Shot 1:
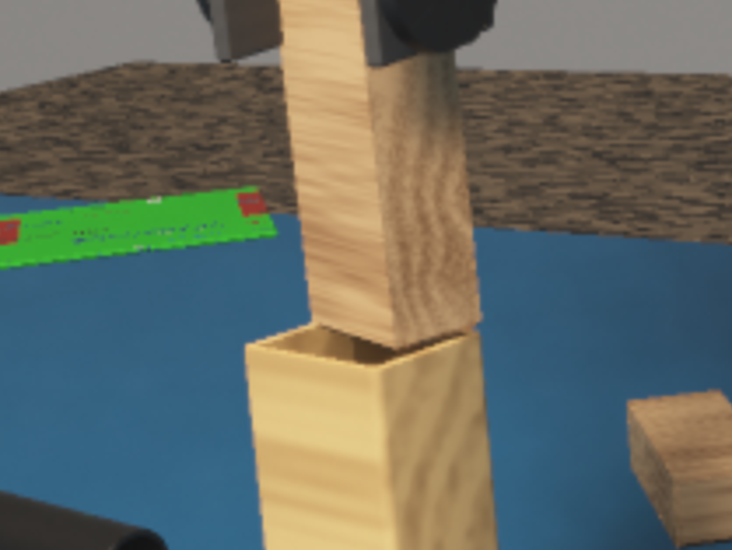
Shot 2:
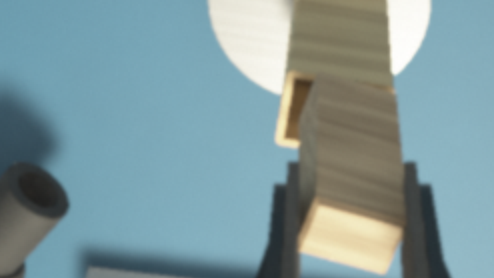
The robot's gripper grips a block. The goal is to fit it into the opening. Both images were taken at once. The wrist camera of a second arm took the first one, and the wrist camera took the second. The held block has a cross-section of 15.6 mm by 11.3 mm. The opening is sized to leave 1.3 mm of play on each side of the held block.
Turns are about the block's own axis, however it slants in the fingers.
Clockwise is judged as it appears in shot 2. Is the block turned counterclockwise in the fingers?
No
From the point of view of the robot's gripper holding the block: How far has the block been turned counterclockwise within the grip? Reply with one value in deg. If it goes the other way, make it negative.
-19
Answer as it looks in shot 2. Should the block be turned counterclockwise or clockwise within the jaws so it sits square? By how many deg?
19° counterclockwise
